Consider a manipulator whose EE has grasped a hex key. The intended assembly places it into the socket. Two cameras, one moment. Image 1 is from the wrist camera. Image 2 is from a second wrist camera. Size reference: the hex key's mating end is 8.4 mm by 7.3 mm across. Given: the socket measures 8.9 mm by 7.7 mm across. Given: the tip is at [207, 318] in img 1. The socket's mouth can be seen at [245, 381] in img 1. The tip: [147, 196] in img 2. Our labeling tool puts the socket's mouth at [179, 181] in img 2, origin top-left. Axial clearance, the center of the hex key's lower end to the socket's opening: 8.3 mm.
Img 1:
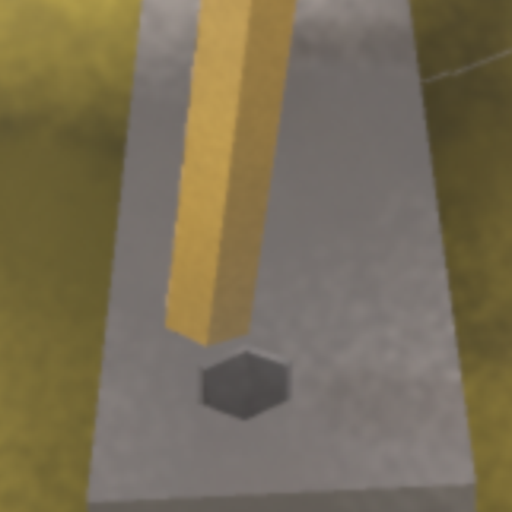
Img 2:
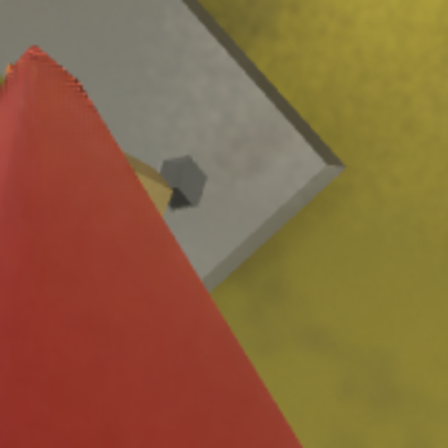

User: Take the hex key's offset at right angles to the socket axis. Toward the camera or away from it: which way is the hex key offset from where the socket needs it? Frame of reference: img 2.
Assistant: Away

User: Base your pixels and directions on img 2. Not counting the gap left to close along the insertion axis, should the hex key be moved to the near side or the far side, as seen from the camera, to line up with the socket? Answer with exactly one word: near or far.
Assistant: near

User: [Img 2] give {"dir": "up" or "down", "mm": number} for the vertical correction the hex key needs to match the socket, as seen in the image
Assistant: {"dir": "up", "mm": 2.4}

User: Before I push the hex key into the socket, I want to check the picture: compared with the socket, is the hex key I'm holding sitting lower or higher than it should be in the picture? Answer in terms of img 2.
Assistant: lower

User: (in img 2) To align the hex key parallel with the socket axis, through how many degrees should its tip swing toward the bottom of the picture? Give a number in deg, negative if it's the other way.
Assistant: -7.8

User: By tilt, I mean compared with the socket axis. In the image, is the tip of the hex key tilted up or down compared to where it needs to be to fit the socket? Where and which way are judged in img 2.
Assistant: down

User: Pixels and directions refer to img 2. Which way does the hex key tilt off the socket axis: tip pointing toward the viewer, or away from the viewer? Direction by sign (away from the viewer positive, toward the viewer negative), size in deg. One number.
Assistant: 6.9

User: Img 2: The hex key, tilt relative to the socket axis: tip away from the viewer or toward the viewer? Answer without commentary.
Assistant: Away
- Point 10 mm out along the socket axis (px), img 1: [237, 298]
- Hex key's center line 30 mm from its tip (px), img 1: [243, 32]
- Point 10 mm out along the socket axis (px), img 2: [152, 180]
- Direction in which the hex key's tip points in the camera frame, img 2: [0.36, 0.30, 0.88]
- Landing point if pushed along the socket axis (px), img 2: [169, 196]
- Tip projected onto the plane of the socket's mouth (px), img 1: [214, 387]

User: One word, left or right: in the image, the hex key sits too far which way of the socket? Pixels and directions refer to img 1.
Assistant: left
